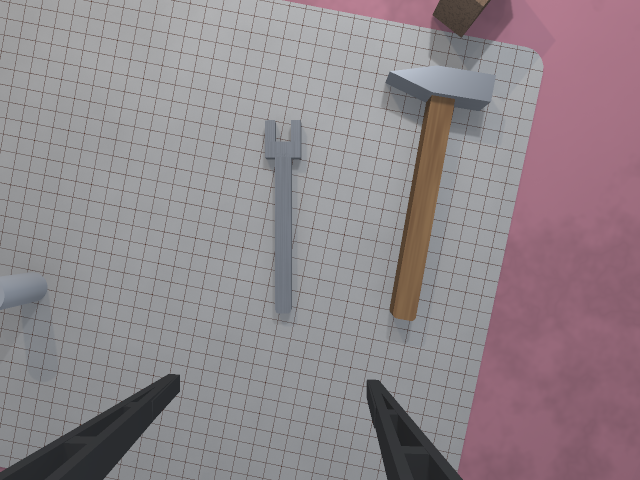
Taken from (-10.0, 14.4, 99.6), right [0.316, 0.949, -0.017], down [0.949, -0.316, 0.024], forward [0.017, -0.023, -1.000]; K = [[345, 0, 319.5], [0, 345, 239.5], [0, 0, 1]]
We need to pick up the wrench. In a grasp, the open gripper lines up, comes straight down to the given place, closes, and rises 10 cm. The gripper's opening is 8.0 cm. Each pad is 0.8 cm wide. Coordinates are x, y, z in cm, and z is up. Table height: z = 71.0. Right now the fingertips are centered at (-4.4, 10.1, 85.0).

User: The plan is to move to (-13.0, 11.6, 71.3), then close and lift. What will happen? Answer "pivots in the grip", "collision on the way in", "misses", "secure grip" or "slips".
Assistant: secure grip

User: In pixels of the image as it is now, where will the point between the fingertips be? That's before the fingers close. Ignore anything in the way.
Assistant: (281, 206)
